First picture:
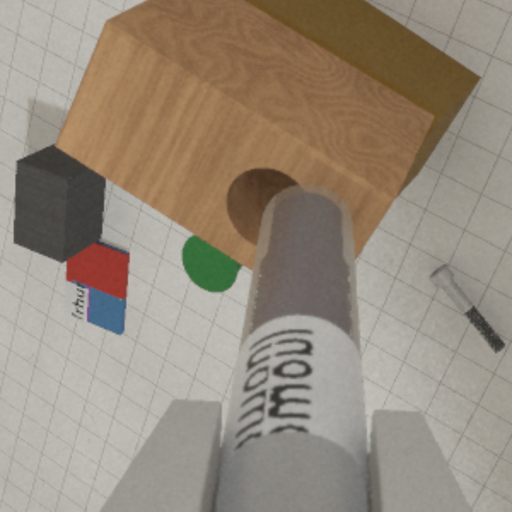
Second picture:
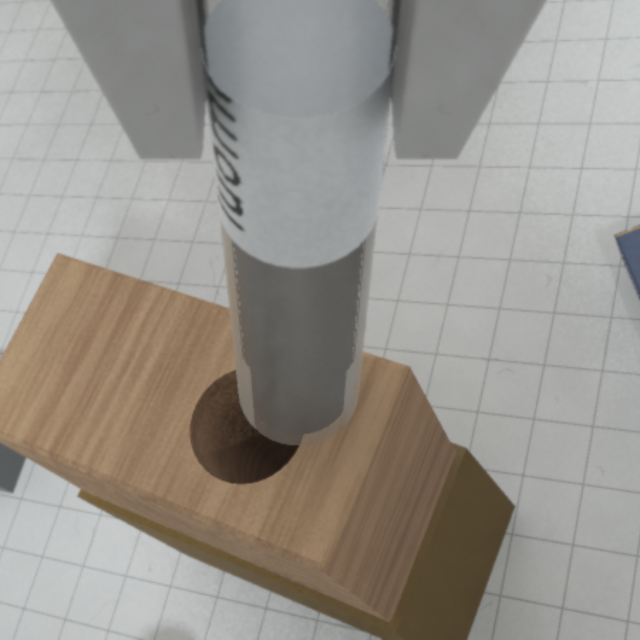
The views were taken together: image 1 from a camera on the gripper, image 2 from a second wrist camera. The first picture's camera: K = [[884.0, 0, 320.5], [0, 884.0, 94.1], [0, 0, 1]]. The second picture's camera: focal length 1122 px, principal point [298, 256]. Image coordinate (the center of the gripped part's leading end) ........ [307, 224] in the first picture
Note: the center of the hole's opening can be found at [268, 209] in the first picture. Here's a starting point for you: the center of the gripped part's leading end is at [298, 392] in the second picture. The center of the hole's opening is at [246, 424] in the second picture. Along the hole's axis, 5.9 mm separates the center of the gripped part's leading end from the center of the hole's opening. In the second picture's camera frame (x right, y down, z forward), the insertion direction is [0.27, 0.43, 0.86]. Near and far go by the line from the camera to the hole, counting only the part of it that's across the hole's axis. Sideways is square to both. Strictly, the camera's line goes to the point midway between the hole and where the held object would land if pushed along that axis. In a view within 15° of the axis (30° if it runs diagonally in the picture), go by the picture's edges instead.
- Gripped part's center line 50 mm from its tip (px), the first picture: [298, 386]
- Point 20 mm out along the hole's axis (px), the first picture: [229, 262]
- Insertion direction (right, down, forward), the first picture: [0.28, -0.33, 0.90]
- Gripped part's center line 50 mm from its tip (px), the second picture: [298, 180]
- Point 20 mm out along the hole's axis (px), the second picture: [198, 376]
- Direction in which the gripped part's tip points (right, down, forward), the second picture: [0.00, 0.53, 0.85]
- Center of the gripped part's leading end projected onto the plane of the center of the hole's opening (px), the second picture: [309, 405]
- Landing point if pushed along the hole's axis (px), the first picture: [316, 210]
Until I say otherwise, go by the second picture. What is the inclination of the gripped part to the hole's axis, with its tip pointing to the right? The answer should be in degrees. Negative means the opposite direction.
-16
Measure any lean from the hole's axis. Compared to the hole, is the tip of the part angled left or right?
Left.
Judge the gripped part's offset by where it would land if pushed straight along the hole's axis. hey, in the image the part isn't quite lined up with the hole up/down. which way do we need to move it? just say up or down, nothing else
down
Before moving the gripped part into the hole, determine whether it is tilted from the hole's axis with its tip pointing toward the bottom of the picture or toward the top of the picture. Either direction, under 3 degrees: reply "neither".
Down
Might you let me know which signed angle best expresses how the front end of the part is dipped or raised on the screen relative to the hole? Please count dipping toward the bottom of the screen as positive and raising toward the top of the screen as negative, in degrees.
+5°
